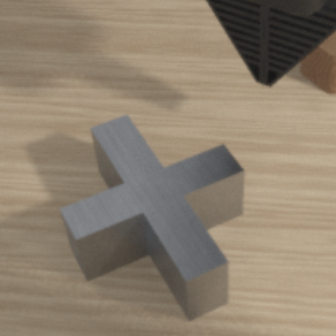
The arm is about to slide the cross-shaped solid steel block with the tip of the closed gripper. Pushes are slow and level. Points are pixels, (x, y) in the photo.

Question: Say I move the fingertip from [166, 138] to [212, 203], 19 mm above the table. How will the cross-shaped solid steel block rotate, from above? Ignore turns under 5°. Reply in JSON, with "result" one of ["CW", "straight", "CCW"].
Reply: {"result": "CW"}
